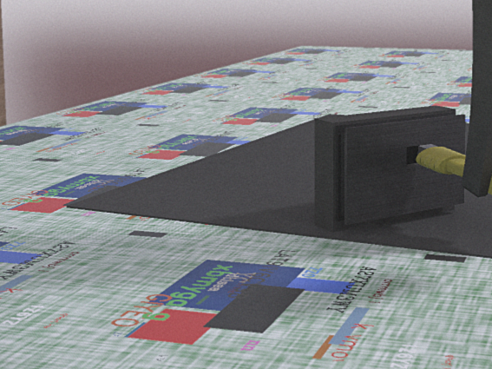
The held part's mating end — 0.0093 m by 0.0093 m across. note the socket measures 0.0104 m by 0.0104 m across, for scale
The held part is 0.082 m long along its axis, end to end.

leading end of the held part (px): (423, 152)
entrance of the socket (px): (414, 155)
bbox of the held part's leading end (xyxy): [417, 144, 430, 161]
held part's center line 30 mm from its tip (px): (459, 166)
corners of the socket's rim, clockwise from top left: (407, 147), (421, 145), (421, 163), (406, 165)
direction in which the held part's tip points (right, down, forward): [-0.57, -0.20, 0.79]
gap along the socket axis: 5.9 mm
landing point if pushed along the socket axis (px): (417, 151)
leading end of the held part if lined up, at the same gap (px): (420, 157)

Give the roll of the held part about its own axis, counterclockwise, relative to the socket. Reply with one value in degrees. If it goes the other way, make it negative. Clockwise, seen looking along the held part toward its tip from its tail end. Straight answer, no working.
0

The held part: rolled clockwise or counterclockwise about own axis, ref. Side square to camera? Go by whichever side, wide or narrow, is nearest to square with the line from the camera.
counterclockwise

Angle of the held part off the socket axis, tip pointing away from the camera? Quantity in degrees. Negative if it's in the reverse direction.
-2

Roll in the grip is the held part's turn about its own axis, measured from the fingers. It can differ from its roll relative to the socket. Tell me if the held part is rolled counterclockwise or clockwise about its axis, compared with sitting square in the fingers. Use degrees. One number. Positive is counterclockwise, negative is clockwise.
0

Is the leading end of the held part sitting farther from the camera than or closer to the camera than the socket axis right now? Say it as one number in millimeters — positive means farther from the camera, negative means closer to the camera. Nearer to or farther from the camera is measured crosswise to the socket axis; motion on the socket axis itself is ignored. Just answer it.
1.6

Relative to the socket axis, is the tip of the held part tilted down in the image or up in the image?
up

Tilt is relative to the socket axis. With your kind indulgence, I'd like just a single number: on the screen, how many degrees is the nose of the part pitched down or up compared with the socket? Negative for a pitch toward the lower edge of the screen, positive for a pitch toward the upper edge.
+5°
